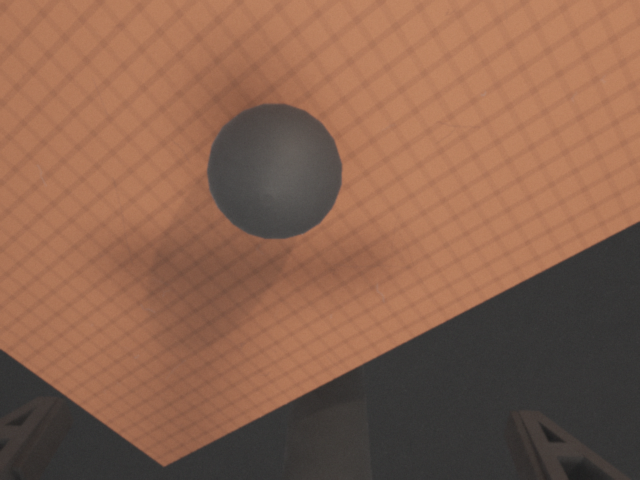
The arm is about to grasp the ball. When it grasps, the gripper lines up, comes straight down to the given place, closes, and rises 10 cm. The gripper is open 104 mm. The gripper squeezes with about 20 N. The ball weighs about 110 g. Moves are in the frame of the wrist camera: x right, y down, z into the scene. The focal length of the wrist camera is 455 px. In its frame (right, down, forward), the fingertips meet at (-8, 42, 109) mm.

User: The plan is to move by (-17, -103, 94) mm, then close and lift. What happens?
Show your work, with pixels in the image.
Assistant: Open fingertips: (146, 100) and (380, 103)
Their height above the table: 56 mm
Way in: clear.
Between the pads: nothing. They close 9 mm to the side of it.
Answer: The fingers miss it, and close on air.
